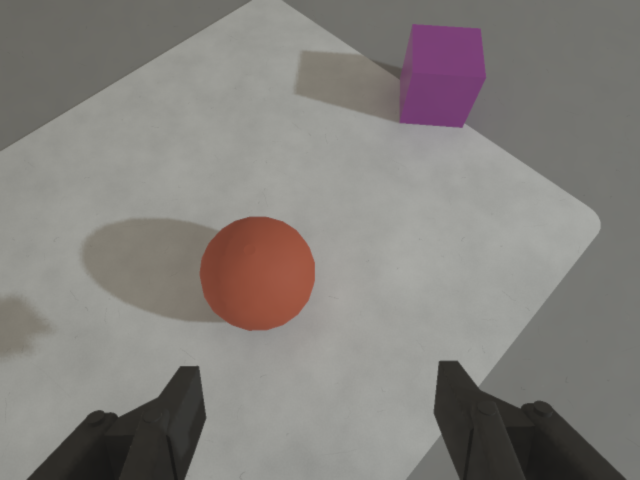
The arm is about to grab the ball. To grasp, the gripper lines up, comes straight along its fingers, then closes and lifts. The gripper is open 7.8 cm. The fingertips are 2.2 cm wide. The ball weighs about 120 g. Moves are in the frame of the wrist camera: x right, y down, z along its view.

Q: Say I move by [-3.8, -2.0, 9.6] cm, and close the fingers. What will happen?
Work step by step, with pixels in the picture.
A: Open fingertips: [186, 293] and [321, 290]
Their height above the table: 5.4 cm
Way in: clear.
The fingers overlap it by 1.0 cm from their tips.
They meet a corner or a slope.
That's too steep for friction to hold.
Answer: It slips out of the fingers as they lift.

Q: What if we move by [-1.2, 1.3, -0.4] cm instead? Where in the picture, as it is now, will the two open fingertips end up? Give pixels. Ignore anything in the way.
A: [162, 438] and [403, 433]

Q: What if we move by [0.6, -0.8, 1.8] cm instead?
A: [233, 354] and [438, 350]

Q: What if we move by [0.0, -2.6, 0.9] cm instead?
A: [210, 310] and [428, 305]

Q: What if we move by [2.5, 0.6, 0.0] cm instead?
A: [277, 412] and [510, 407]
